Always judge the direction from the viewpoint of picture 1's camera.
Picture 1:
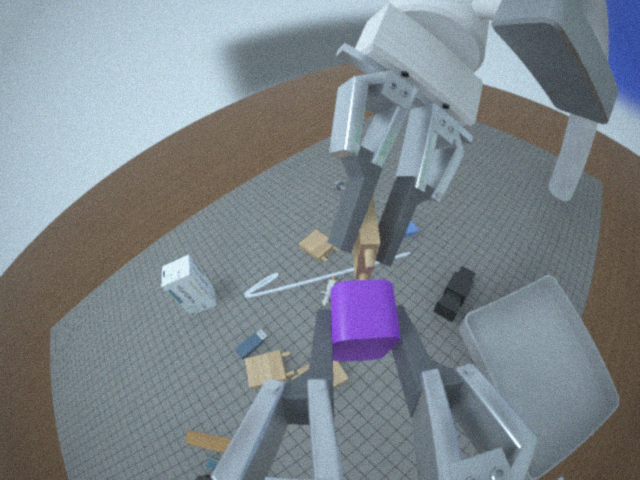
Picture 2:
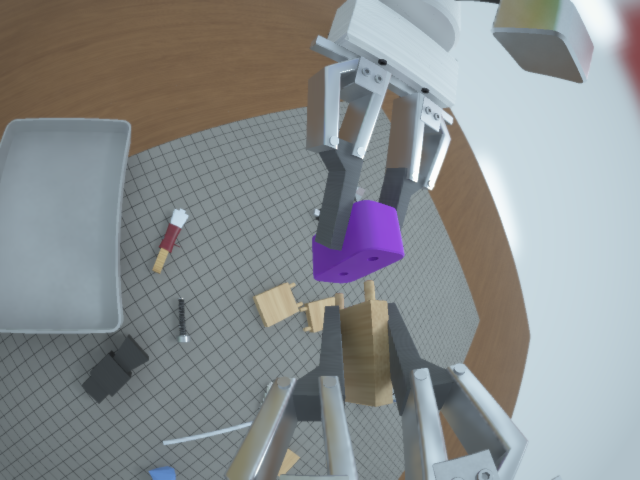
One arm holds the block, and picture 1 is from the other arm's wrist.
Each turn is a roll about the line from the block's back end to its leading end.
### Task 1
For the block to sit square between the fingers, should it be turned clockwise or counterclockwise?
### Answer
clockwise
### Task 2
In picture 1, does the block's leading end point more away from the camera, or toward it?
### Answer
toward
